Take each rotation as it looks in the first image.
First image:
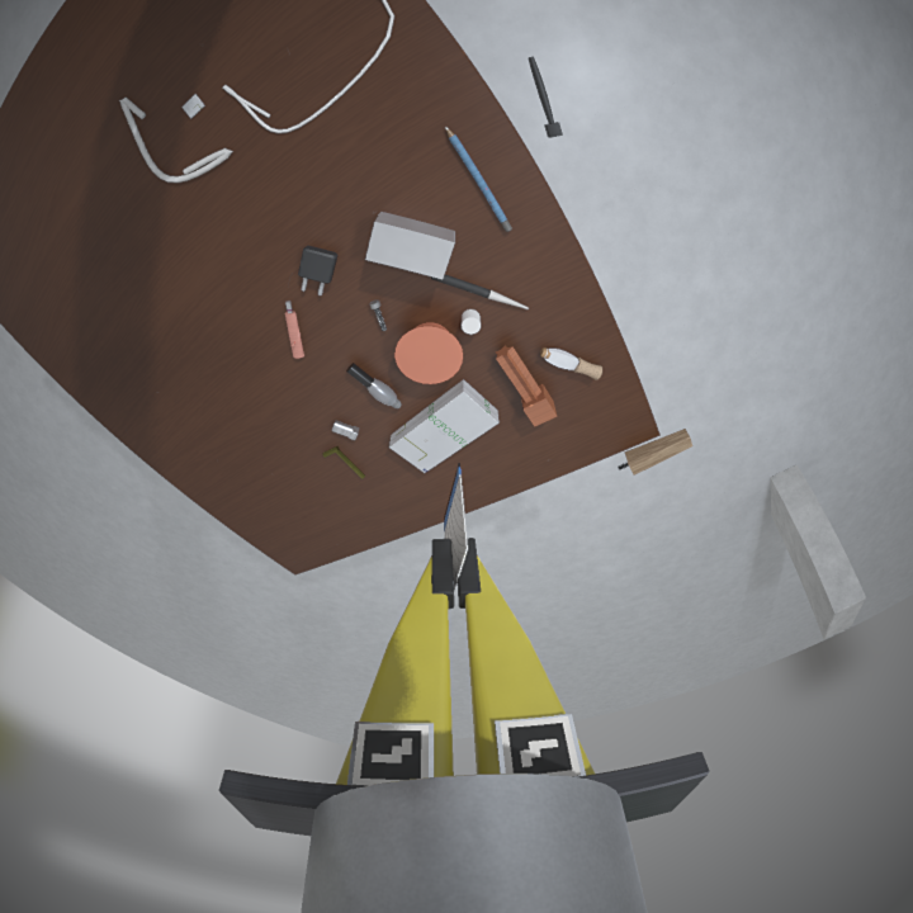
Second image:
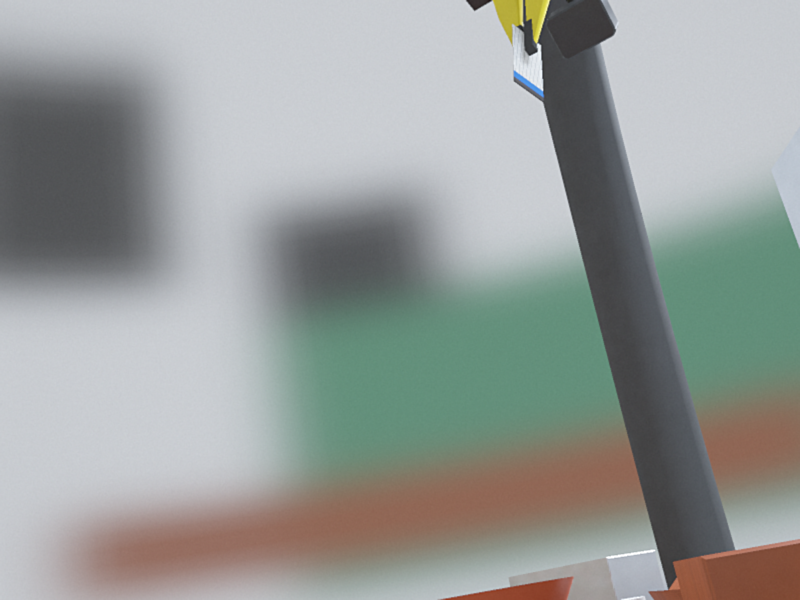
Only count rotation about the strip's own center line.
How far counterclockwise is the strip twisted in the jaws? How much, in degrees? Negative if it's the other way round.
-13
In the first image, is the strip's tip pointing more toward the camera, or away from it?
away
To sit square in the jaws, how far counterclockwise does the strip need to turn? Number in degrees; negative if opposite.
+13
